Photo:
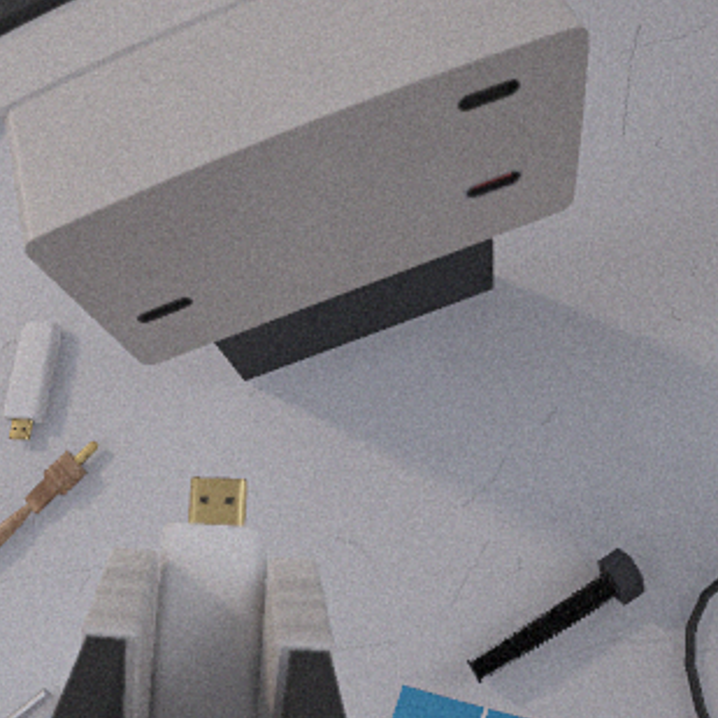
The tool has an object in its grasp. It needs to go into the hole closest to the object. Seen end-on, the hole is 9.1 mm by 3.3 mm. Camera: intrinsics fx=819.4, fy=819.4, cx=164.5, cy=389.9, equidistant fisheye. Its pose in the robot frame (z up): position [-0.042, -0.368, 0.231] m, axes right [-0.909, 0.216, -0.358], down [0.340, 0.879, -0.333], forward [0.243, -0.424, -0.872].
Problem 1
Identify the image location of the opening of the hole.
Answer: x=164, y=310

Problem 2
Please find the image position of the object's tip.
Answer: x=219, y=478

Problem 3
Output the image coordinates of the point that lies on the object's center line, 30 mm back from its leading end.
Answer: x=204, y=687

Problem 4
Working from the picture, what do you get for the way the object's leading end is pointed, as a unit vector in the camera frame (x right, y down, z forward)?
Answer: [0.07, -0.97, 0.25]

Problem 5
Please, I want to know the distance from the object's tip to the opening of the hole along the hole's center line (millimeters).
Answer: 26.7 mm

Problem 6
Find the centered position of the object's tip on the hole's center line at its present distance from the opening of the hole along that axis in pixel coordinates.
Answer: x=206, y=471

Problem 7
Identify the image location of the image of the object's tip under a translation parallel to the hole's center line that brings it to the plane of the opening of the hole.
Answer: x=178, y=321

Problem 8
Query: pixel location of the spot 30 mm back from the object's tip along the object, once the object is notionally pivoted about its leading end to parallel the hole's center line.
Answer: x=271, y=682

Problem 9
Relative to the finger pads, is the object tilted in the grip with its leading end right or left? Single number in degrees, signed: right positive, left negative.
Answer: 0

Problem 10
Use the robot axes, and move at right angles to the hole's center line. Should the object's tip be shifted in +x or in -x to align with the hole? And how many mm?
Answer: +x, 0.5 mm

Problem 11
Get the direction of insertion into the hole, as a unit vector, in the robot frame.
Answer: [0.00, -1.00, 0.00]

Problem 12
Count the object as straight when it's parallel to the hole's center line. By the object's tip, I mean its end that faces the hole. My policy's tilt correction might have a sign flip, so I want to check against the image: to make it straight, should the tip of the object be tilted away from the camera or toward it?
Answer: The tip should be tilted away from the camera.

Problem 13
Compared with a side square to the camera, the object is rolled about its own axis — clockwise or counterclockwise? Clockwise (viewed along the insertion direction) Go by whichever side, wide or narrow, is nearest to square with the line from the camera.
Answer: Counterclockwise

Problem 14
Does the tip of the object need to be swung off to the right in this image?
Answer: No.

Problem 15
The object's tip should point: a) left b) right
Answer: a

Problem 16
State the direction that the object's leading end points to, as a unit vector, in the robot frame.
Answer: [-0.34, -0.94, 0.08]

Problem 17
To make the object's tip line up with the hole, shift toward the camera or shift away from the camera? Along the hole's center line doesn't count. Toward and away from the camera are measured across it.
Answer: Toward

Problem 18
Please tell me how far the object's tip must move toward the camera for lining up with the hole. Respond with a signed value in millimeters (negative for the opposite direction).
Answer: 4.4

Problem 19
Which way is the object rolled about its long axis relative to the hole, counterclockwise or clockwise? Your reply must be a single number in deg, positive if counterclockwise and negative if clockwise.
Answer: -9
